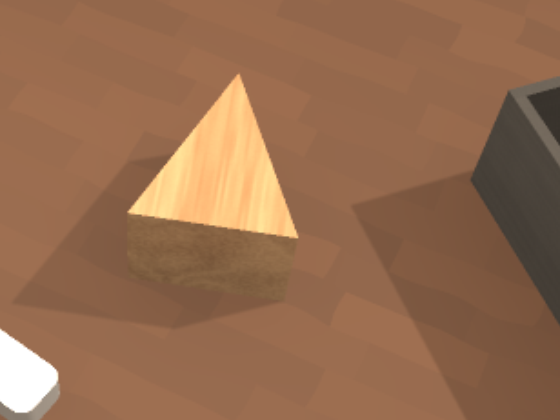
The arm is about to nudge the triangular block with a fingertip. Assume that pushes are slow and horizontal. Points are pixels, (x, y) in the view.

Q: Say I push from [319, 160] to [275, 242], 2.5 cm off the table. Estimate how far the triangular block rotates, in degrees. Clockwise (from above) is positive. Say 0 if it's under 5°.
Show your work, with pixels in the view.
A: In the view, it goes mostly down.
The center of mass is at [217, 206]. Projected to the push's height, it's at [219, 194].
The push's line passes right of the center of mass.
Pushing down, right of the center of mass, turns it clockwise.
Answer: 19
